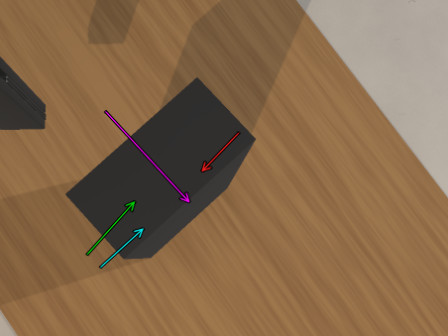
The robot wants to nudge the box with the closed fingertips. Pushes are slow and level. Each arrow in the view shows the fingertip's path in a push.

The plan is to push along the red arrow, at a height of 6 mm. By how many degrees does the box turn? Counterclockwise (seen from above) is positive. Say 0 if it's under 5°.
0
